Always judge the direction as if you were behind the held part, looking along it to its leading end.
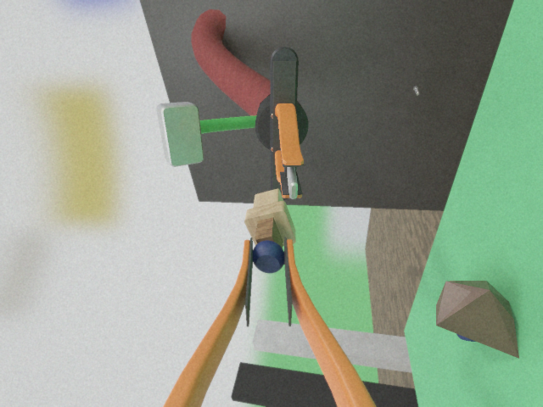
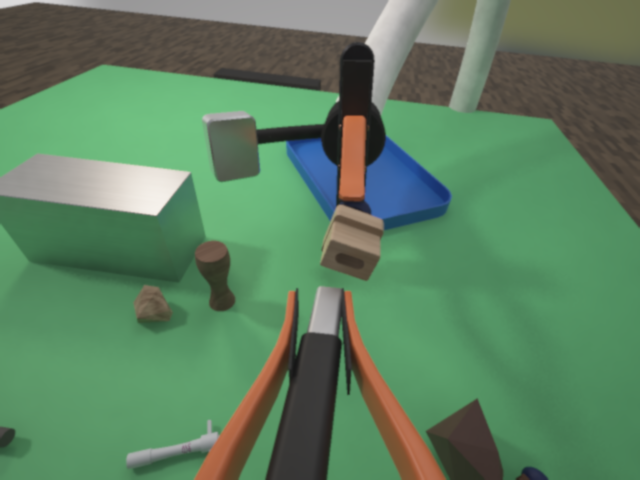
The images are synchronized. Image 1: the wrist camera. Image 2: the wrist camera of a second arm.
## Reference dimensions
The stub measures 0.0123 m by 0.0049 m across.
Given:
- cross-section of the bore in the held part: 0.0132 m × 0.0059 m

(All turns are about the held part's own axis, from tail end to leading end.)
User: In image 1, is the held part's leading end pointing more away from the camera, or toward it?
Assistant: Away
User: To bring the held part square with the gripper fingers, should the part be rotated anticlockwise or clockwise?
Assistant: Clockwise
